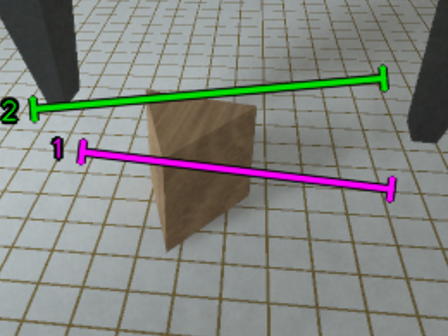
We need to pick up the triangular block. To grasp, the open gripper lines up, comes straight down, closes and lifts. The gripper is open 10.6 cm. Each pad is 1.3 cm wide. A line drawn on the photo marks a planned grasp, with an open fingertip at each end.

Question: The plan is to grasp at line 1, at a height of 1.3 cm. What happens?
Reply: It's held firmly, and lifts cleanly.
